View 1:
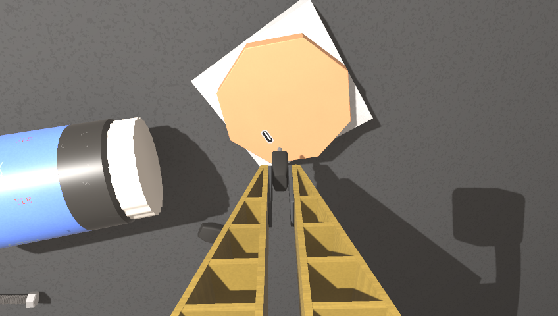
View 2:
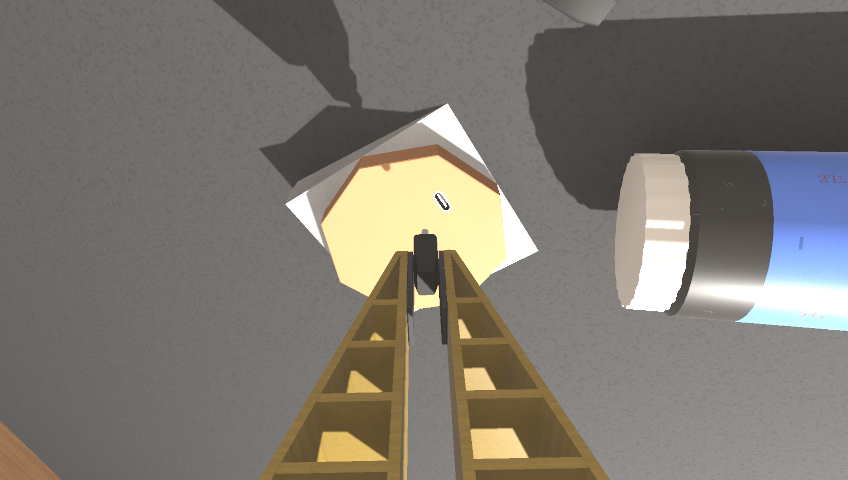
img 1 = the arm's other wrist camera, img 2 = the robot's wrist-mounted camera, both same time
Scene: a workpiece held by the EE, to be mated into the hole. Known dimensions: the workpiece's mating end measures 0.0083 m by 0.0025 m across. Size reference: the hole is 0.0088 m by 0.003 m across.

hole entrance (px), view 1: [267, 136]
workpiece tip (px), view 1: [279, 153]
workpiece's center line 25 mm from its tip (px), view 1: [280, 181]
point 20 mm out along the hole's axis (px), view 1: [266, 154]
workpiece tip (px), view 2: [425, 238]
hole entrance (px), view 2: [442, 201]
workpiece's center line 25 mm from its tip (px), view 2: [426, 280]
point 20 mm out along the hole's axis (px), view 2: [444, 228]
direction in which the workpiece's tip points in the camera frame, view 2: [0.00, -0.55, 0.83]
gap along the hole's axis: 22.9 mm
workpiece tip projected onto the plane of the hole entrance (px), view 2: [424, 206]
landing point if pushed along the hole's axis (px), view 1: [279, 133]

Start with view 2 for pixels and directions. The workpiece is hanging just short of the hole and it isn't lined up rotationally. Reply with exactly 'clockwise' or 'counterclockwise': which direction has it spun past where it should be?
clockwise

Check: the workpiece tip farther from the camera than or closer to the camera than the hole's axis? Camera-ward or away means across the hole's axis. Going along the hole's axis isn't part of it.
farther

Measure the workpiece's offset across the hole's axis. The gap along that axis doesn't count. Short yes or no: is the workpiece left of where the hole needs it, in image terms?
Yes

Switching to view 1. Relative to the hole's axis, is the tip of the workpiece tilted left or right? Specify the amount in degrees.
0.0°
